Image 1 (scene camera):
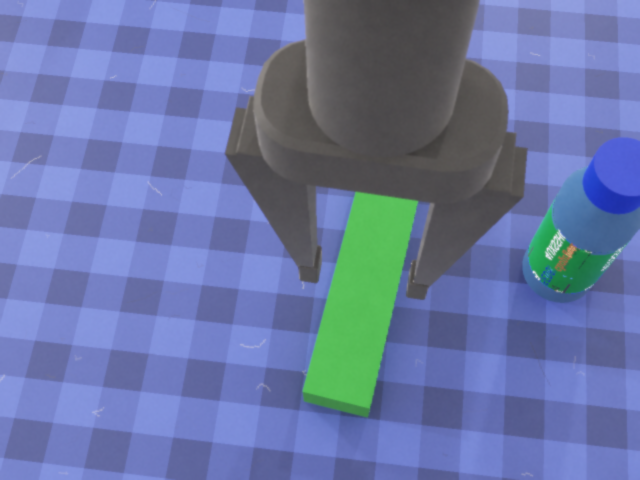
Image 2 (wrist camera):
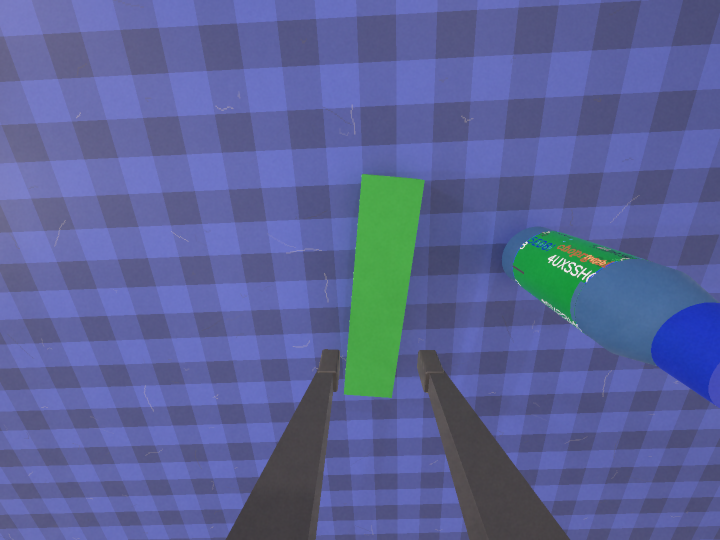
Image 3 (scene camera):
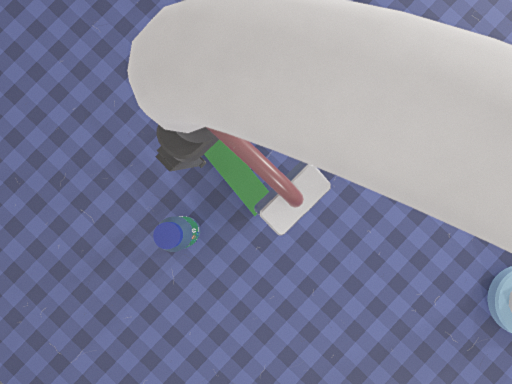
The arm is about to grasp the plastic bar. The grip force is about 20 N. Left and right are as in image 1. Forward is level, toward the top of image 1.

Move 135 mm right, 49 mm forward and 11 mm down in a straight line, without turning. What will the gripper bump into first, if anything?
The bottle
